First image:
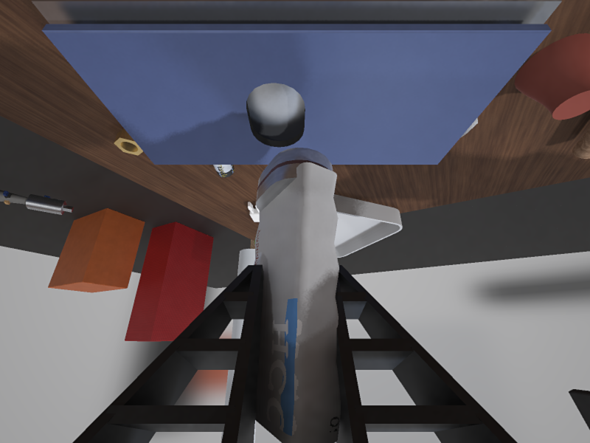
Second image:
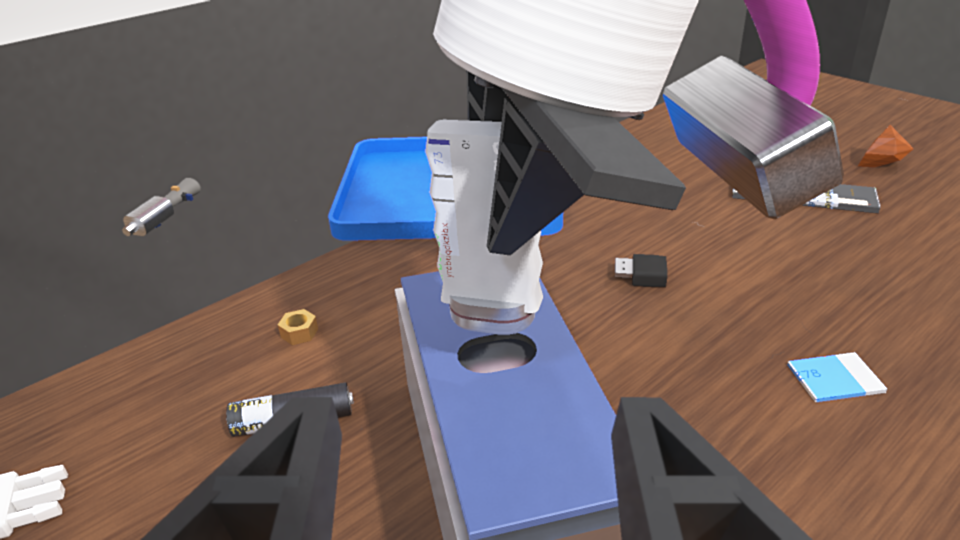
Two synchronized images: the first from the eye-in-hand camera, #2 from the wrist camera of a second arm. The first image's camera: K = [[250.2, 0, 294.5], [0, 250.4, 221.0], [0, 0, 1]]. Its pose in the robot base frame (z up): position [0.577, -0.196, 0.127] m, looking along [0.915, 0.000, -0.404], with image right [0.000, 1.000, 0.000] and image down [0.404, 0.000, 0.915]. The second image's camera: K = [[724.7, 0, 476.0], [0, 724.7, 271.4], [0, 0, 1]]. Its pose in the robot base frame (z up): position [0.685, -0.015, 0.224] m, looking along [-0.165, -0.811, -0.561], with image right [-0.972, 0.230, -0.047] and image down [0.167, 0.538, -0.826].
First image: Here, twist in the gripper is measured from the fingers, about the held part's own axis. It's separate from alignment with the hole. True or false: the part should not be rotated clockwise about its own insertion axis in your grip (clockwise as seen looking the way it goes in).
True
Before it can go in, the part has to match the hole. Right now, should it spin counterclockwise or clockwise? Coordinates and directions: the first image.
counterclockwise
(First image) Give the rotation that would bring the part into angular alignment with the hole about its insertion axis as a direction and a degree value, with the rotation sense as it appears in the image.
anticlockwise 30 deg
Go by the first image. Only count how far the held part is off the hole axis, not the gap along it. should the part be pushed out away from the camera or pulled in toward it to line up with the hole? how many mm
pulled in toward the camera, 2 mm
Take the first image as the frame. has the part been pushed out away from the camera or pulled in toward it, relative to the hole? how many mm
pushed out away from the camera, 2 mm
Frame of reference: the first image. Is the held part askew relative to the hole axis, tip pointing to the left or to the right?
Right
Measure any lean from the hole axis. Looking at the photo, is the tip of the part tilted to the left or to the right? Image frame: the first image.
To the right.
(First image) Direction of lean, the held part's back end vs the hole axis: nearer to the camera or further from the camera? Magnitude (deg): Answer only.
0°
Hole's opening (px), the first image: (276, 119)
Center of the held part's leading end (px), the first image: (294, 173)
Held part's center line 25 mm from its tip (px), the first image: (290, 248)
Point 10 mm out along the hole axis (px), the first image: (275, 142)
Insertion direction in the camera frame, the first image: [0.00, -0.91, 0.40]
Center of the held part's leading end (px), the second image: (492, 316)
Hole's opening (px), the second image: (497, 351)
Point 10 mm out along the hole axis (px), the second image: (496, 329)
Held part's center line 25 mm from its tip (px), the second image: (488, 249)
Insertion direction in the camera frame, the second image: [0.05, 0.83, 0.56]
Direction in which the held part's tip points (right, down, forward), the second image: [0.06, 0.85, 0.52]
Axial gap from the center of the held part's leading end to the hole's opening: 21 mm
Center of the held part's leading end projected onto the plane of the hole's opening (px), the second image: (494, 364)
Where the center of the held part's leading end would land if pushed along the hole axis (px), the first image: (294, 125)
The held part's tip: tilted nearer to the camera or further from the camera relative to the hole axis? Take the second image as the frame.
Nearer
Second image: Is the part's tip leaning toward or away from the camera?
It's leaning toward the camera.
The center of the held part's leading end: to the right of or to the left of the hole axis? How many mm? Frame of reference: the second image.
1 mm left
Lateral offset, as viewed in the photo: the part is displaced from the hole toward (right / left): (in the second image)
Left
